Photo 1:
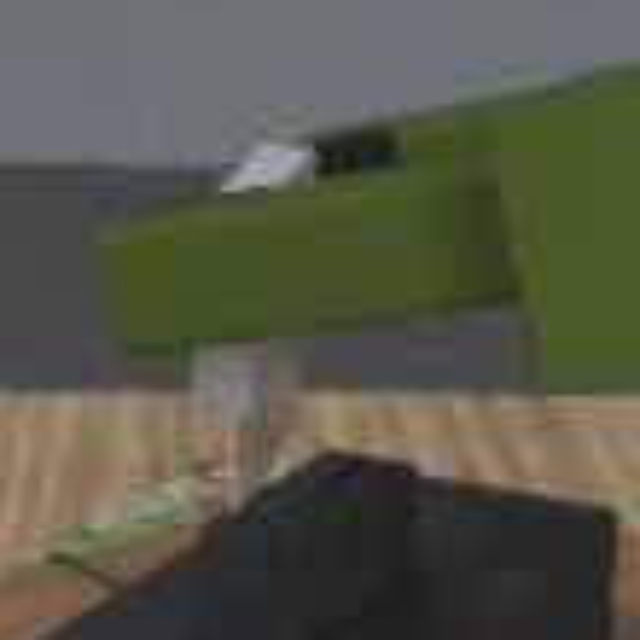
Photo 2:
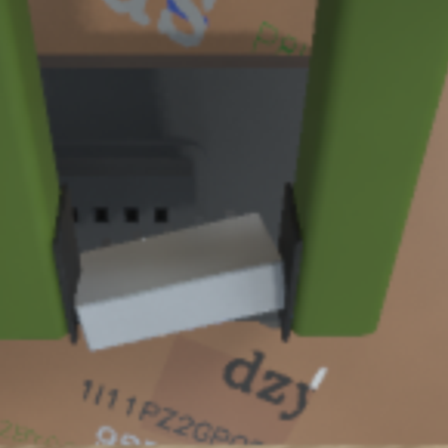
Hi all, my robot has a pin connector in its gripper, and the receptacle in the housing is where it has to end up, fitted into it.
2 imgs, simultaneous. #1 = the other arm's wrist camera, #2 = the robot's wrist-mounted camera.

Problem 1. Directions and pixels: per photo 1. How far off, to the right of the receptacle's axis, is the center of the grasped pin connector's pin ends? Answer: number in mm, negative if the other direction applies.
-5.4
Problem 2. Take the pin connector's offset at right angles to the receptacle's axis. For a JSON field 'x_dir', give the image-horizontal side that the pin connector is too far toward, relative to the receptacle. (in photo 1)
left
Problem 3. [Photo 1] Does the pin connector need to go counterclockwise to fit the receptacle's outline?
No
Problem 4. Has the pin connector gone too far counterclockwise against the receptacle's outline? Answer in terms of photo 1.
Yes
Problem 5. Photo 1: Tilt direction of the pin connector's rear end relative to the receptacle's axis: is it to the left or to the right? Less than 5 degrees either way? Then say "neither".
neither
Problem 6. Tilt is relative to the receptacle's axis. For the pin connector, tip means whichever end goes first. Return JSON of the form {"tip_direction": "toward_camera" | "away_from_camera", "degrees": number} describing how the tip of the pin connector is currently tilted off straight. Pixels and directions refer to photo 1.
{"tip_direction": "away_from_camera", "degrees": 4.9}
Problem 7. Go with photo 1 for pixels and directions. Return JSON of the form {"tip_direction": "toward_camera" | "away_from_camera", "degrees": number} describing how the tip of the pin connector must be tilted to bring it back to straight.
{"tip_direction": "toward_camera", "degrees": 4.9}
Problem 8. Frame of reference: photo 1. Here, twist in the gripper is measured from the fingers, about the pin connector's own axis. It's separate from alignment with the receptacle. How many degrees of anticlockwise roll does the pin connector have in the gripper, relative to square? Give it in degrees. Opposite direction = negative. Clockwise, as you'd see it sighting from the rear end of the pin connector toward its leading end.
10.8
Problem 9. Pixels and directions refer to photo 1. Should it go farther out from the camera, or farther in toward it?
Farther out from the camera, 10.4 mm.
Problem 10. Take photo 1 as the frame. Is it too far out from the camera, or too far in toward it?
Too far in toward the camera, 10.4 mm.
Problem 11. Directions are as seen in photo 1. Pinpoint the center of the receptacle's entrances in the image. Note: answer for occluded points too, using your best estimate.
(313, 494)
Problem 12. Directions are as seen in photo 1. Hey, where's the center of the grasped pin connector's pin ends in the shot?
(264, 467)
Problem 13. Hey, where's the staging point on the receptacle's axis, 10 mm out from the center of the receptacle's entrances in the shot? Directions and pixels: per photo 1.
(315, 410)
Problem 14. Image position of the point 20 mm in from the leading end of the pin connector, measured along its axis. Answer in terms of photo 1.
(257, 293)
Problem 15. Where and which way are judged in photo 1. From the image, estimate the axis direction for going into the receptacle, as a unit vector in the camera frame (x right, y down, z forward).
[-0.04, 0.93, 0.36]
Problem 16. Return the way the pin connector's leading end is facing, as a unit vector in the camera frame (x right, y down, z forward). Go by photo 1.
[0.01, 0.90, 0.44]
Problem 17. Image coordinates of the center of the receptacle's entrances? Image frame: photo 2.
(100, 215)
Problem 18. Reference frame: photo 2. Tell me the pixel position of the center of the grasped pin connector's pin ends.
(168, 229)
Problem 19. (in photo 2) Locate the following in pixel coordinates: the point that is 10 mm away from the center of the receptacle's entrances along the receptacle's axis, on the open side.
(93, 234)
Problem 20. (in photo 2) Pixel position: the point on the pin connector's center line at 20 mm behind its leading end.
(176, 273)
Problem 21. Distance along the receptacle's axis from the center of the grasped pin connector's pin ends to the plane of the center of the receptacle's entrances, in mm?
6.6 mm
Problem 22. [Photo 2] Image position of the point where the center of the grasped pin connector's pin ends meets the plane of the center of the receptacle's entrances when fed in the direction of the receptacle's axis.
(169, 216)
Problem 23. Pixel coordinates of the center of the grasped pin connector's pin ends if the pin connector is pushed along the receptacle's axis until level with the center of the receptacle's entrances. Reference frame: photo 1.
(264, 525)
